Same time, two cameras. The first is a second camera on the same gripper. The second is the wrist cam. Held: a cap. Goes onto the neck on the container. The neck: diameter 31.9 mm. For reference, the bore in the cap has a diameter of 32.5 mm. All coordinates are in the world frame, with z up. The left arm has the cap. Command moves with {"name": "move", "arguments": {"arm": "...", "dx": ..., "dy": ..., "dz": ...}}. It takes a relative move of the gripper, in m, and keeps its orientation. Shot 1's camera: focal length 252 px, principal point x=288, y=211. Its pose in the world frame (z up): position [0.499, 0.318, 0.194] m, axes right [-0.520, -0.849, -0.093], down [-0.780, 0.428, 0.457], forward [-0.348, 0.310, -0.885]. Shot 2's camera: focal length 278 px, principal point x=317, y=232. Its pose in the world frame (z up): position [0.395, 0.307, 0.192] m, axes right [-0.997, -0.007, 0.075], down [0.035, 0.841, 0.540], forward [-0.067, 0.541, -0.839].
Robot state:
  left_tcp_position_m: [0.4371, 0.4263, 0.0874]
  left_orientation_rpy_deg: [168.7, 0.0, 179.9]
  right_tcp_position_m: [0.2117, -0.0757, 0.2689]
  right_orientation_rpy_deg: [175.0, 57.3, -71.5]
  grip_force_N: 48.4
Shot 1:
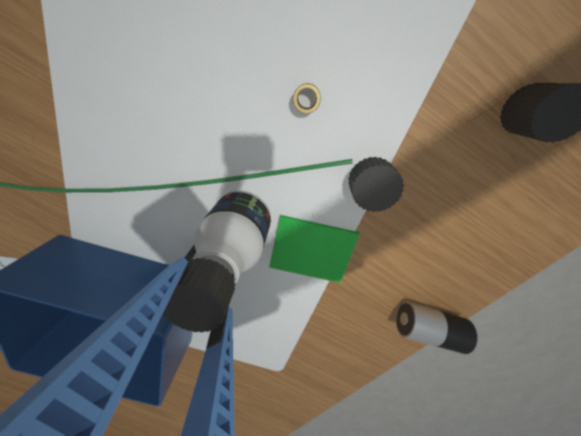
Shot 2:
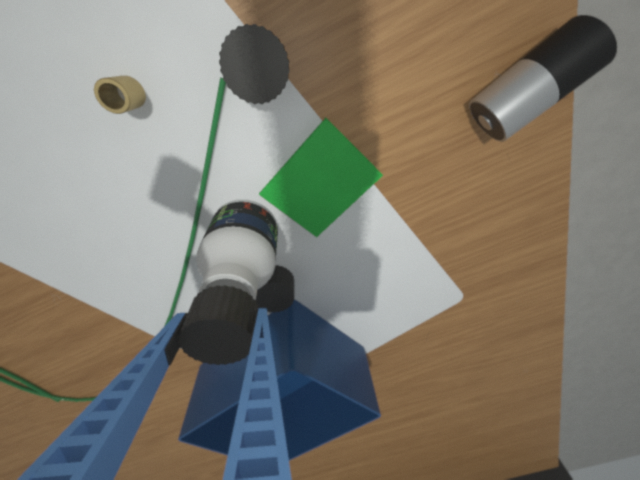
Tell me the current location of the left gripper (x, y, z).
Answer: [0.4371, 0.4263, 0.0874]

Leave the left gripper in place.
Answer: {"name": "move", "arguments": {"arm": "left", "dx": 0.0000, "dy": 0.0000, "dz": 0.0000}}

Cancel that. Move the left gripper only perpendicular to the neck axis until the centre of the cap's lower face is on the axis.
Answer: {"name": "move", "arguments": {"arm": "left", "dx": 0.0000, "dy": -0.0026, "dz": 0.0000}}
